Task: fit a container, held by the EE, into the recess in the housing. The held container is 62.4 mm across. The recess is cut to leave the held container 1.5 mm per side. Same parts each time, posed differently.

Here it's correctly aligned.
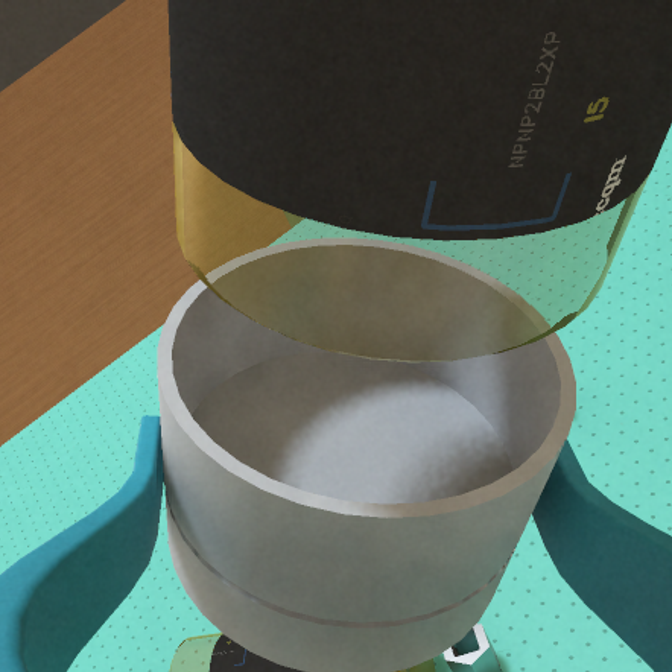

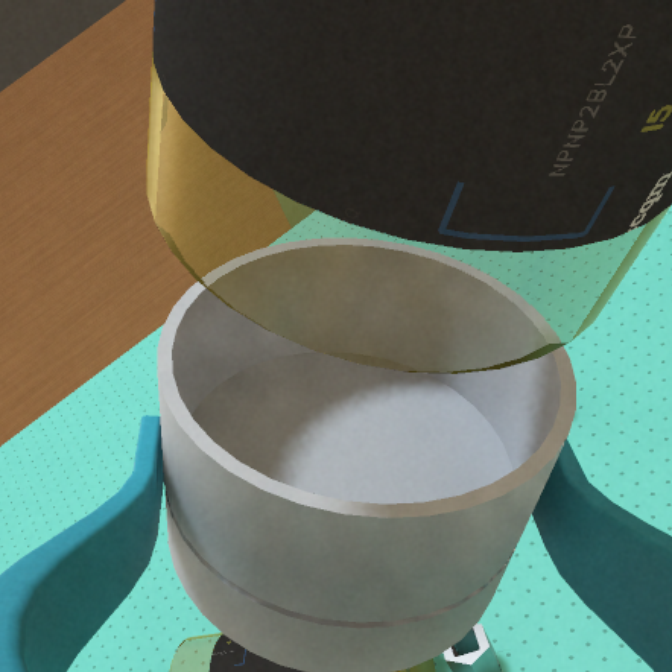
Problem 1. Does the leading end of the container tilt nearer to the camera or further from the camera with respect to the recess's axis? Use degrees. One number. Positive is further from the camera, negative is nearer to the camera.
4
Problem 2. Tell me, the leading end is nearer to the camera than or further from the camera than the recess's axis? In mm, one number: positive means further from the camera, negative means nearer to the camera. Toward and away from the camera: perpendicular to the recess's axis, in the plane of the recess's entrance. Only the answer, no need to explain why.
-9
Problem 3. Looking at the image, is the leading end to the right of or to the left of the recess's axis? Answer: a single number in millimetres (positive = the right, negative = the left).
-1
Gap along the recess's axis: 33 mm

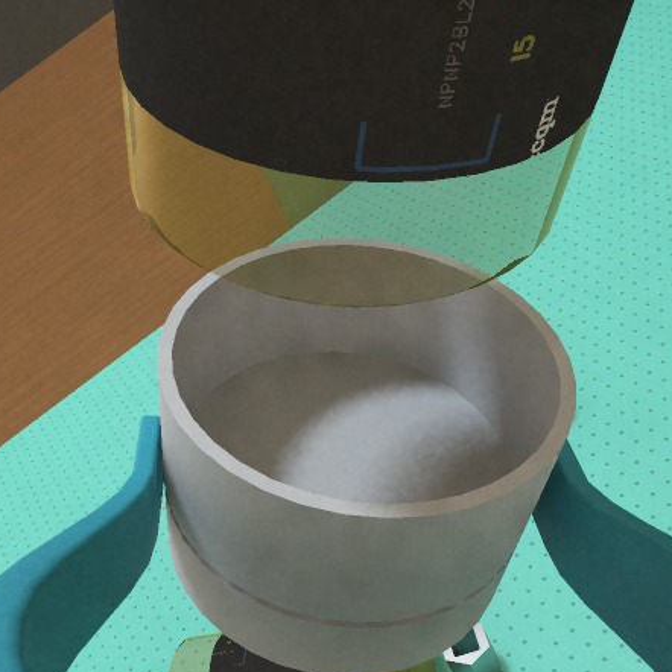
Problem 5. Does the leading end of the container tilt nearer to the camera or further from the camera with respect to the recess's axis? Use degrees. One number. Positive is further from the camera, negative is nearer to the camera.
2
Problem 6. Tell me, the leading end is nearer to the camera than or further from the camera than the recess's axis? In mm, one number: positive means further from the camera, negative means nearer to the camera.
5
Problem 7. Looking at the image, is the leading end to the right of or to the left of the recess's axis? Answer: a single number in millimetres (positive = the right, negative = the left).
-8
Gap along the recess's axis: 29 mm

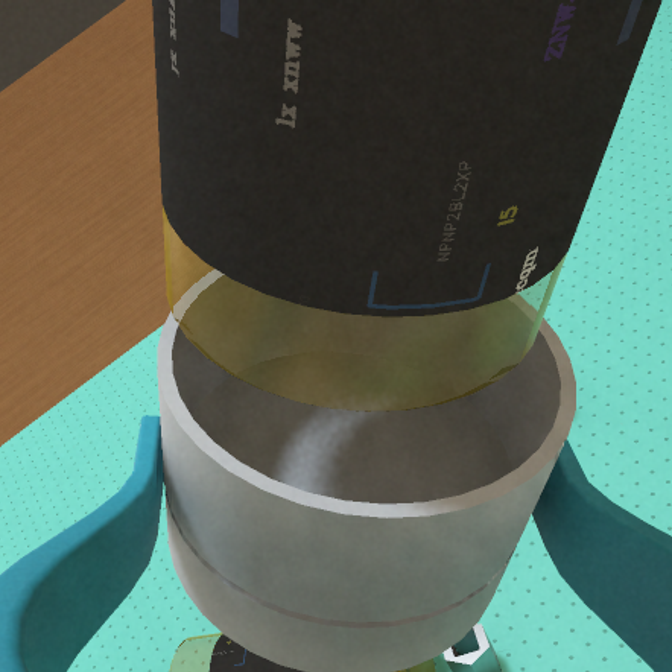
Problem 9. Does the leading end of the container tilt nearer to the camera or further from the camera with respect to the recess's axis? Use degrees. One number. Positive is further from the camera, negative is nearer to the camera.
0
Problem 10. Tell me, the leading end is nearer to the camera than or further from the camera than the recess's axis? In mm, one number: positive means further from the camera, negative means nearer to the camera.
7
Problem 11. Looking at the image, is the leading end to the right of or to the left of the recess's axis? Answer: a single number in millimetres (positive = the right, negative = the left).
-4
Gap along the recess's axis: 7 mm

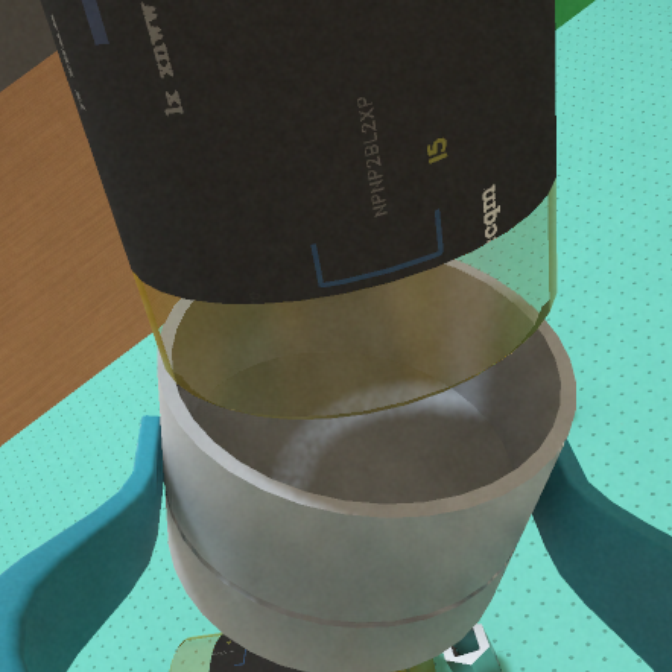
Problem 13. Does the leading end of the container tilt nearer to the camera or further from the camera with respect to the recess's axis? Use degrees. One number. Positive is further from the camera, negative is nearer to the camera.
-8
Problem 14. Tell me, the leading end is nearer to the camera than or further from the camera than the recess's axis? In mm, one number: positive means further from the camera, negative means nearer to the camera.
-2
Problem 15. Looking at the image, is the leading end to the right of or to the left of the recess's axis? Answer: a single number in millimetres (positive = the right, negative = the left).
-3
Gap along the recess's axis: 10 mm

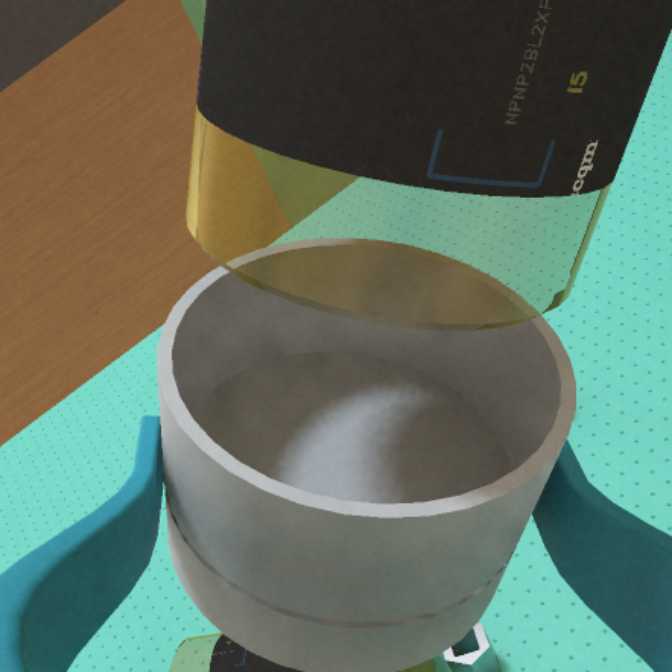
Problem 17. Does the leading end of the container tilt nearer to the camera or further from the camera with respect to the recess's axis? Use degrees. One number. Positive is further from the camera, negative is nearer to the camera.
-15
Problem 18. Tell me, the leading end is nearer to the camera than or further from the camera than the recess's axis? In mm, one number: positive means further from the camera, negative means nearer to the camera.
9
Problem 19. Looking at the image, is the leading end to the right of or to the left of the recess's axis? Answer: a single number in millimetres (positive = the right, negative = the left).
-1
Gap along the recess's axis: 15 mm

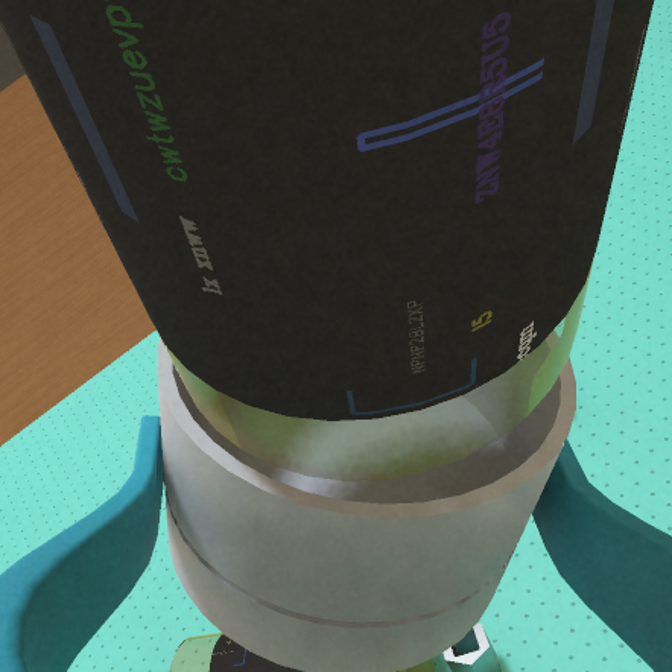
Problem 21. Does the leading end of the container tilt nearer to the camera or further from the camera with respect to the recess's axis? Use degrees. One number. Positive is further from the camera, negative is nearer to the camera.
17
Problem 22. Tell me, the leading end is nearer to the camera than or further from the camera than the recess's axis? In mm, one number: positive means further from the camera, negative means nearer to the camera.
-3
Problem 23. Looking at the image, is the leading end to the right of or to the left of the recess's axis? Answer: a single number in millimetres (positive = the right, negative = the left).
-1
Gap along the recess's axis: 11 mm
